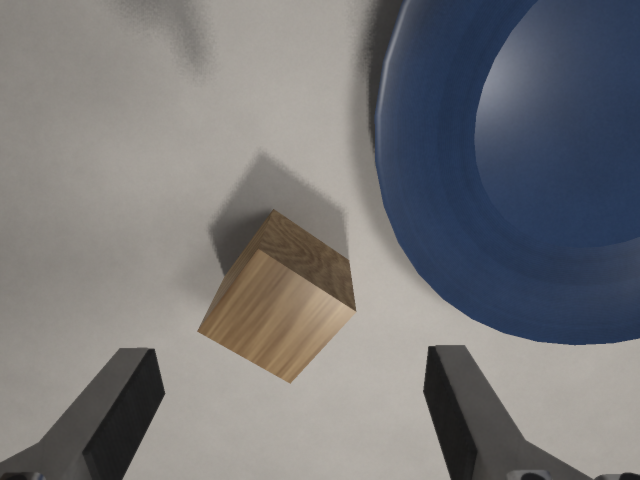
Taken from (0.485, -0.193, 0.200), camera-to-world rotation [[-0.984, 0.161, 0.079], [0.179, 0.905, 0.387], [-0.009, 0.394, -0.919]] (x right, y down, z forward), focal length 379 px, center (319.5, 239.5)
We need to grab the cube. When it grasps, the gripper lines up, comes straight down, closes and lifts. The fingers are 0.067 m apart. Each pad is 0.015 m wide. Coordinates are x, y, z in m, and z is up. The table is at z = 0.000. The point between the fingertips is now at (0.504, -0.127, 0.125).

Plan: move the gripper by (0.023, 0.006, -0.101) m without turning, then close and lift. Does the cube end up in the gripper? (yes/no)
no

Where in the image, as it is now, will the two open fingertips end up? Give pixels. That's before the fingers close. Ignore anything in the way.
(199, 244) and (330, 243)

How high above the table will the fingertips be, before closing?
0.025 m

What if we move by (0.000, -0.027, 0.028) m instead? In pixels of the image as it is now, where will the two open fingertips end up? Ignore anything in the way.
(30, 365) and (457, 362)

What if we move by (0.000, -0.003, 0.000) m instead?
(156, 361) and (424, 359)

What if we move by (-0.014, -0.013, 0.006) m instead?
(188, 339) and (490, 336)

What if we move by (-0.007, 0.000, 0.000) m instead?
(186, 367) and (453, 365)
